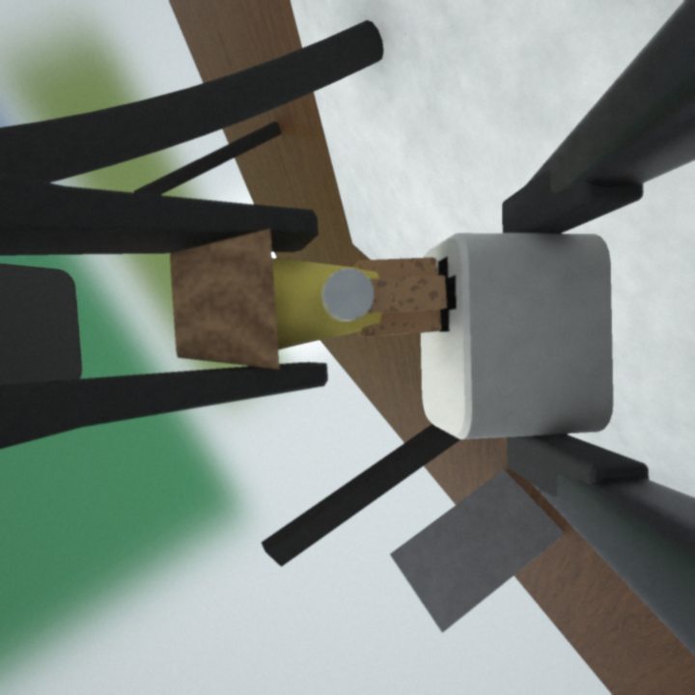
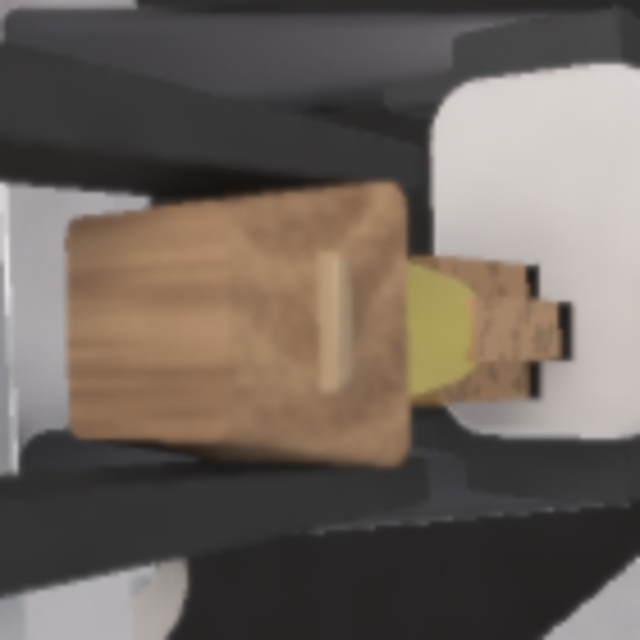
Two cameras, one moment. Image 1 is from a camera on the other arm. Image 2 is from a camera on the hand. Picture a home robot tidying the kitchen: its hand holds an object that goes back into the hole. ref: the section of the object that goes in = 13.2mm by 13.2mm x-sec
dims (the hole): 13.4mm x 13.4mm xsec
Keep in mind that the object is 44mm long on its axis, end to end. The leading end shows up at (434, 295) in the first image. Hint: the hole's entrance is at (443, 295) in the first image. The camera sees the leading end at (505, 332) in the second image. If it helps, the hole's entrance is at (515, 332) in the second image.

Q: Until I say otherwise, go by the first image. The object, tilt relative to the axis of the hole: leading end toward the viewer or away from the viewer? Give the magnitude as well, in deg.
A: 1 deg away

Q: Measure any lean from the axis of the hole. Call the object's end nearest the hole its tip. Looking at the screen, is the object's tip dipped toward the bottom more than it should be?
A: No

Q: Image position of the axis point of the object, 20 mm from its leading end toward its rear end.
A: (324, 301)

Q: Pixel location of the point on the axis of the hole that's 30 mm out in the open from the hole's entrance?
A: (277, 297)

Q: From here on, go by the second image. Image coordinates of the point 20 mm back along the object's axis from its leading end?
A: (370, 329)

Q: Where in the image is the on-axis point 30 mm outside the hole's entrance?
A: (307, 343)

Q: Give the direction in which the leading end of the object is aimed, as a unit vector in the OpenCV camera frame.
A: [0.52, -0.01, 0.85]

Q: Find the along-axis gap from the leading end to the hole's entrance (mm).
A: 1.8

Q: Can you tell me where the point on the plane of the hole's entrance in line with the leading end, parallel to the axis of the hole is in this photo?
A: (515, 332)

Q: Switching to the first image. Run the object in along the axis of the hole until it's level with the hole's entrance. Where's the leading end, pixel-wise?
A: (443, 295)
